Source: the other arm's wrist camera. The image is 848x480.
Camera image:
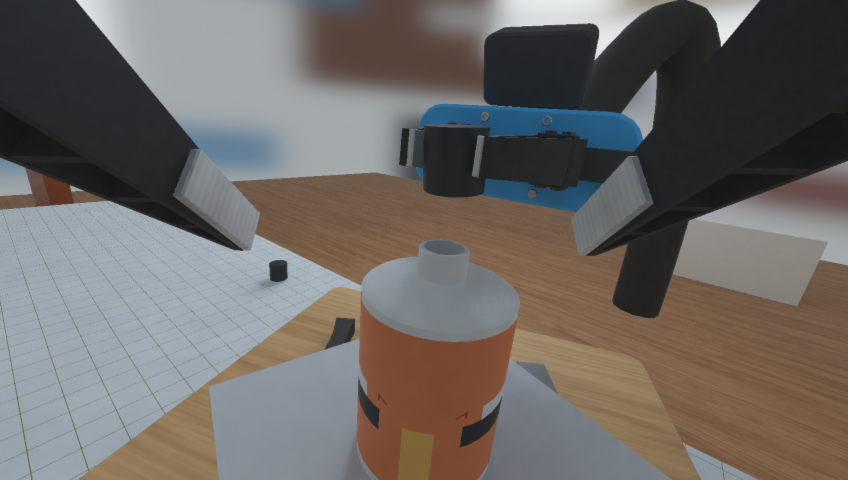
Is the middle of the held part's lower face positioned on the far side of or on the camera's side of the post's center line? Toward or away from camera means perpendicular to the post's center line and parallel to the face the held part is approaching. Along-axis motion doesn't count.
far side
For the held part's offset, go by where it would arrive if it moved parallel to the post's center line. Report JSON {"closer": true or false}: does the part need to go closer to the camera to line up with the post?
{"closer": true}
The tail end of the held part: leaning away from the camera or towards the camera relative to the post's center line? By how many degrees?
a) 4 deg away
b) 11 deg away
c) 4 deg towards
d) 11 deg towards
c
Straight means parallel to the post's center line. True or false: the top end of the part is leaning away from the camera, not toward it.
False
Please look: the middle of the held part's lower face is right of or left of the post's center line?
right
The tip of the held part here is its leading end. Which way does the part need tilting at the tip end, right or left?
Left
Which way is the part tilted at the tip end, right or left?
Right
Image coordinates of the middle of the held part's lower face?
(453, 190)
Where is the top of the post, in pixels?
(444, 247)
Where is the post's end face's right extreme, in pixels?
(469, 250)
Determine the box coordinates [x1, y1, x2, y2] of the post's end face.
[419, 239, 469, 256]
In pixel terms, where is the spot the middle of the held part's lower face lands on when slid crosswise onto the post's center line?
(450, 198)
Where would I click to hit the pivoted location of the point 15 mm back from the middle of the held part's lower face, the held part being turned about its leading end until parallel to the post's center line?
(457, 150)
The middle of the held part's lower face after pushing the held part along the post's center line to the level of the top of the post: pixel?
(448, 233)
